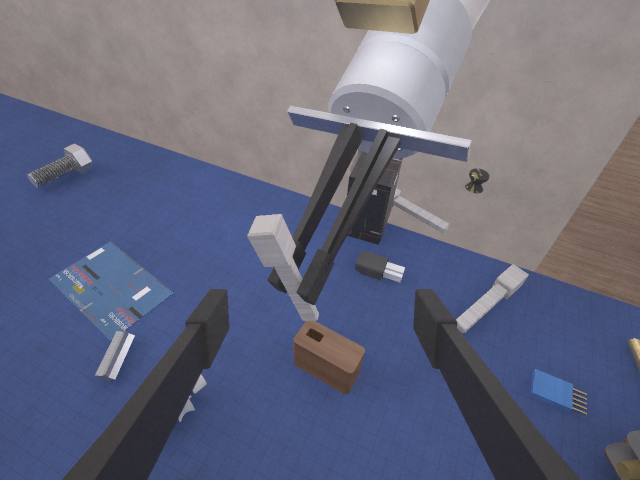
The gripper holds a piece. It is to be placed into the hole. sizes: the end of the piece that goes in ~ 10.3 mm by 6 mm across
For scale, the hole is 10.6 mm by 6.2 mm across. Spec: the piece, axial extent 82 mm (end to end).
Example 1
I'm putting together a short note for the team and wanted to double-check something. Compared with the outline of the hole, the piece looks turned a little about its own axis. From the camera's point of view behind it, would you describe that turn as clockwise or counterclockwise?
Counterclockwise

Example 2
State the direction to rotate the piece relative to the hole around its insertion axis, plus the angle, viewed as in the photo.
clockwise, 19°

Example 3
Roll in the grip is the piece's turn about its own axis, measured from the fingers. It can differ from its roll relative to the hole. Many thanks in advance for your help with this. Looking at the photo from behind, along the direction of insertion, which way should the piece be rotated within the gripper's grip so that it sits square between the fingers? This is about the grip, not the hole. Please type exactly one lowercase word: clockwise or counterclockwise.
clockwise

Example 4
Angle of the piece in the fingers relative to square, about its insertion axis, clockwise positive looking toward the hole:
-18°

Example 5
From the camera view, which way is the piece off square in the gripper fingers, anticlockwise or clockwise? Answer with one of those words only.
anticlockwise

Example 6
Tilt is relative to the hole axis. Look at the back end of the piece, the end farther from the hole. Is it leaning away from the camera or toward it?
Away

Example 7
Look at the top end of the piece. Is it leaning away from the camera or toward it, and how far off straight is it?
Away from the camera, 2 degrees

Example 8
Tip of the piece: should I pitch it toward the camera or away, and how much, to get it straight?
Away, 2°

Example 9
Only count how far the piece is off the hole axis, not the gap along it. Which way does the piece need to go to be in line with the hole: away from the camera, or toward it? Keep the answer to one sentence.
It needs to go toward the camera.

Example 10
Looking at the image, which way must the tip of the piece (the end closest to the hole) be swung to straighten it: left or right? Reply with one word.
left

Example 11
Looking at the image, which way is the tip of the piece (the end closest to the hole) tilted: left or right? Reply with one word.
right

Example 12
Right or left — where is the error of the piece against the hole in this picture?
Left

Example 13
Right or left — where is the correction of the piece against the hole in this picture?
Right
